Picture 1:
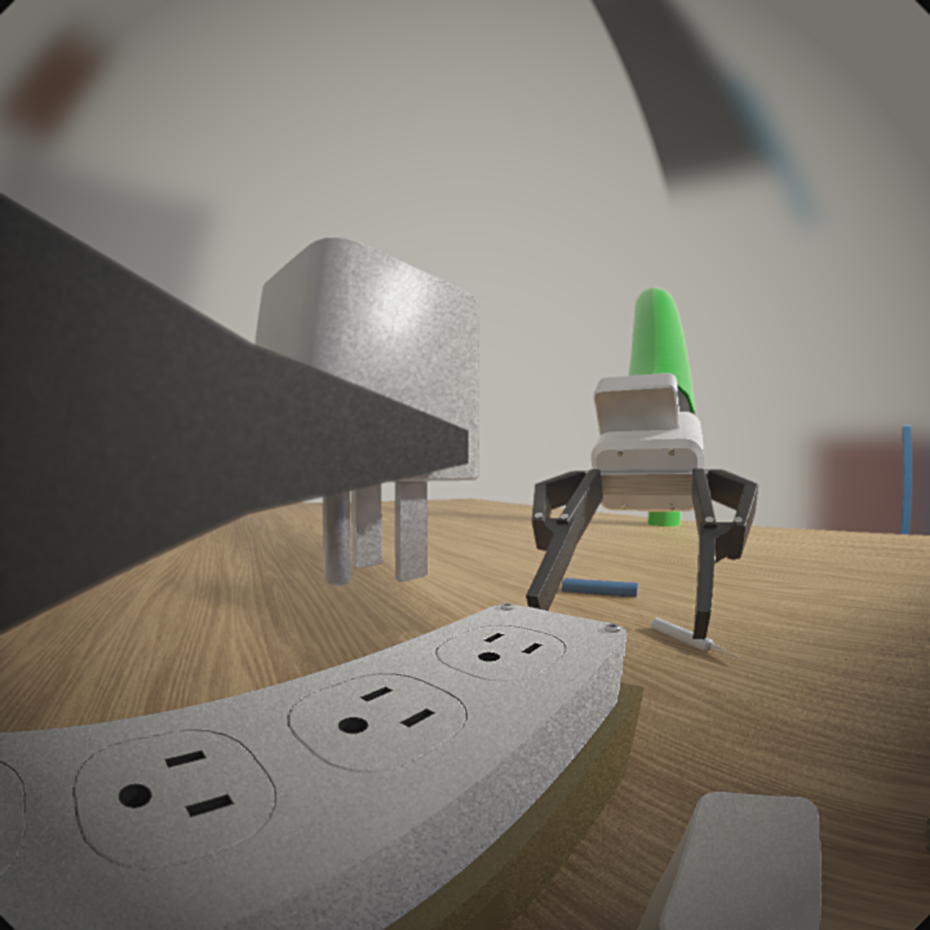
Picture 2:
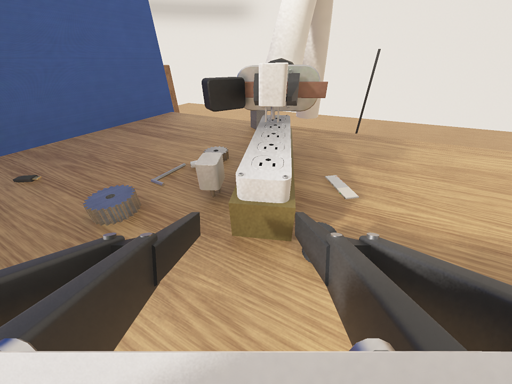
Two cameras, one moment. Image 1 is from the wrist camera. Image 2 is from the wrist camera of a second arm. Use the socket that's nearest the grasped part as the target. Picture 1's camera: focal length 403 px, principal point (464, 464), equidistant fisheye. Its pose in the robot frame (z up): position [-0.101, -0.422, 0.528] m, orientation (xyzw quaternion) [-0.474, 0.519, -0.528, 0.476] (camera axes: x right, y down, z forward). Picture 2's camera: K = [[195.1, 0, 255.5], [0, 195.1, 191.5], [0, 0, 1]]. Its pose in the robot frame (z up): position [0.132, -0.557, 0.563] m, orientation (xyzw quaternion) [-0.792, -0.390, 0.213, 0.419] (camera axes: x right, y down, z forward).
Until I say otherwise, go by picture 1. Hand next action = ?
It's lined up and straight, so slide it straight in.
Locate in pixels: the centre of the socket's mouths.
(376, 714)
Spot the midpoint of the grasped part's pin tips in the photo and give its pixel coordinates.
(366, 576)
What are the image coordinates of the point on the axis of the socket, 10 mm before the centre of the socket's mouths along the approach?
(373, 672)
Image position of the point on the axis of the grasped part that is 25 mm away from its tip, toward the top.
(365, 434)
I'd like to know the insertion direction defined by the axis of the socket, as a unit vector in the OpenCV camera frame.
[-0.01, 1.00, -0.01]
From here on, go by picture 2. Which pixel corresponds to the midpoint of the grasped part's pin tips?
(272, 120)
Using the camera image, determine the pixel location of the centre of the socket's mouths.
(271, 146)
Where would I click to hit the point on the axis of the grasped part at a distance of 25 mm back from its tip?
(273, 94)
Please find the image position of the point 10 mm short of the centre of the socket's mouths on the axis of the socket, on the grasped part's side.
(271, 138)
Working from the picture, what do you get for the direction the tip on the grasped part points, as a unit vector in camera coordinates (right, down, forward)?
[0.01, 0.83, 0.56]
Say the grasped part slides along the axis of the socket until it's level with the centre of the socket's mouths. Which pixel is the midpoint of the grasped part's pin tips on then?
(271, 146)
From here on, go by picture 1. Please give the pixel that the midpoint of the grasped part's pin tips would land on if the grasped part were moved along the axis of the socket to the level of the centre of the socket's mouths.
(375, 713)
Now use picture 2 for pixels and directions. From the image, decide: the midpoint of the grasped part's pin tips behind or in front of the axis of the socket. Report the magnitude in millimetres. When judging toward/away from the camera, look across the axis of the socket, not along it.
0 mm
